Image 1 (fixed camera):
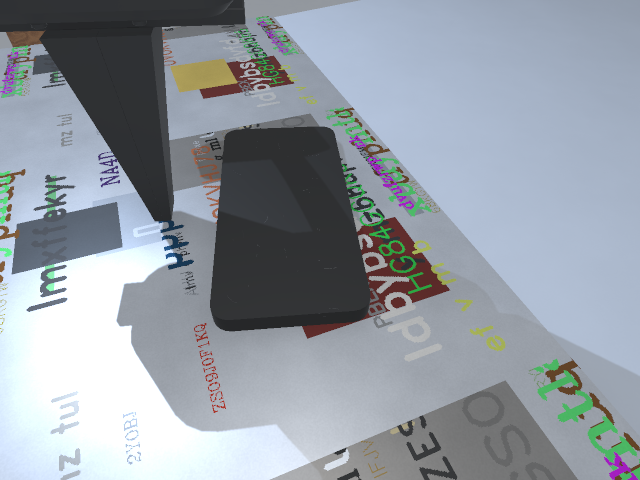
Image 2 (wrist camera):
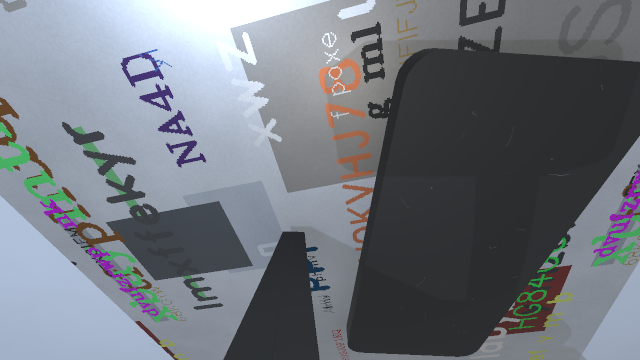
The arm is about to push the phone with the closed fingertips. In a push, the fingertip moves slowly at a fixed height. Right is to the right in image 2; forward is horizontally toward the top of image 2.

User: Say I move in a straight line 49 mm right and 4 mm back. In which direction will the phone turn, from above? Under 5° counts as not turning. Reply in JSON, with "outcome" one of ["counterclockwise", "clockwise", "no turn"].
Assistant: {"outcome": "no turn"}
